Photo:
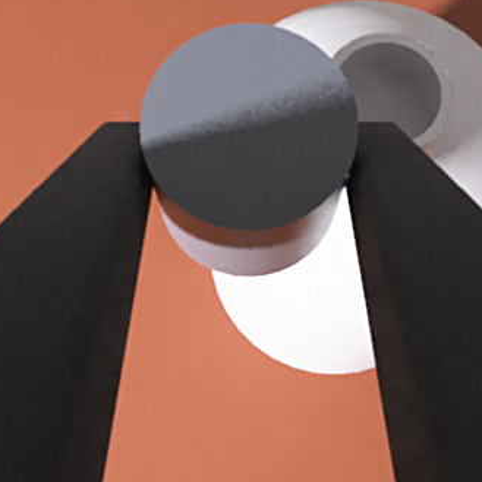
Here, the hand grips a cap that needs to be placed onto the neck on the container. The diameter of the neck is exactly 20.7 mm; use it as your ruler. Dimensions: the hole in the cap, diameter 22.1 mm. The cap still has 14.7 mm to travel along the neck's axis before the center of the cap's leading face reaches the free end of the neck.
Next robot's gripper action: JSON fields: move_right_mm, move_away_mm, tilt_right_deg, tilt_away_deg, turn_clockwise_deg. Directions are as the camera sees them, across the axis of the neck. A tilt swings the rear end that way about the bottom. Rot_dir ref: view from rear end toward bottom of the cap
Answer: {"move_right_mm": 16.8, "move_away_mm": 23.4, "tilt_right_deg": 0, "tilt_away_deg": 0, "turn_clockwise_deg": 0}
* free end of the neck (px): [386, 93]
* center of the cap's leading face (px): [248, 189]
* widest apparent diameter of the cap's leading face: 180 px
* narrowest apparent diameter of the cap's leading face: 172 px
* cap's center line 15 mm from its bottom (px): [249, 157]
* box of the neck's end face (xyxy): [322, 33, 451, 154]
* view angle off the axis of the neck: 21.2°
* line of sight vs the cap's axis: 15.1°
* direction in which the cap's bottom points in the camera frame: [0.00, 0.28, 0.96]
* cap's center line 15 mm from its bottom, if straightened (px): [248, 157]
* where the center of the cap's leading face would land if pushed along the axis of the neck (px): [249, 214]
